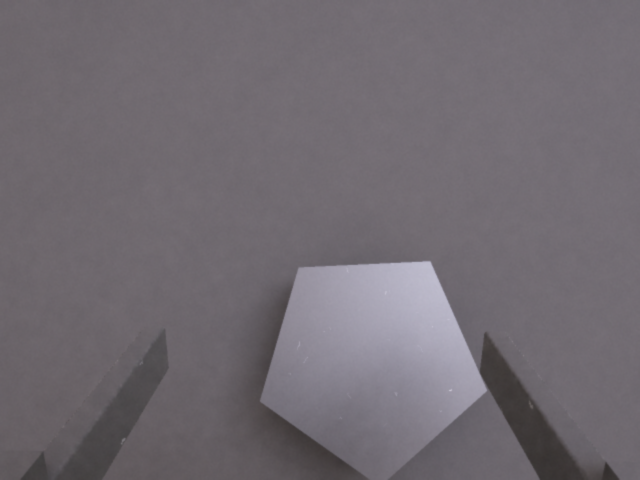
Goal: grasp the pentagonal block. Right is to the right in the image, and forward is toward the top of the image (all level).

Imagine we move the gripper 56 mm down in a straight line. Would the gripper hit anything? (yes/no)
yes
